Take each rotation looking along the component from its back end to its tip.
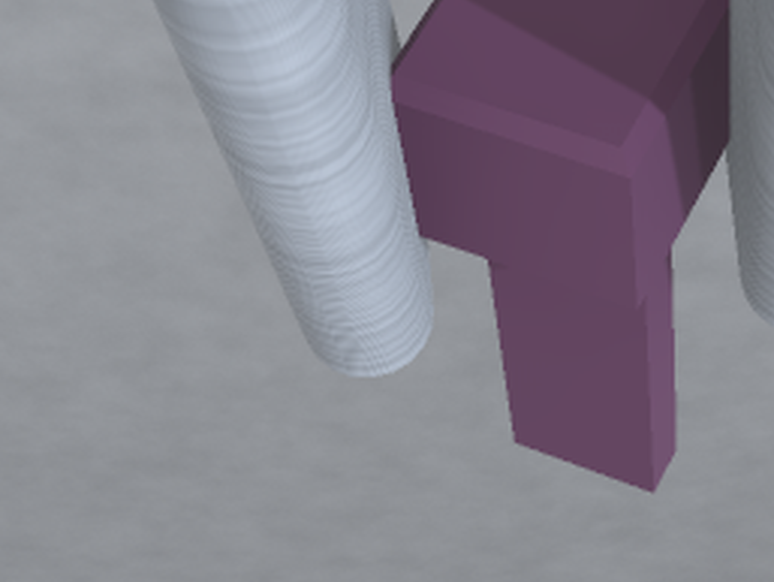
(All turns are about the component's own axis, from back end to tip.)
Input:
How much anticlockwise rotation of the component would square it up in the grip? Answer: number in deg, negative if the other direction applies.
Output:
29.1
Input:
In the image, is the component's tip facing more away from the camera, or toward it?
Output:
away
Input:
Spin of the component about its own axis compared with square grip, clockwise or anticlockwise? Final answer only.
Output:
clockwise
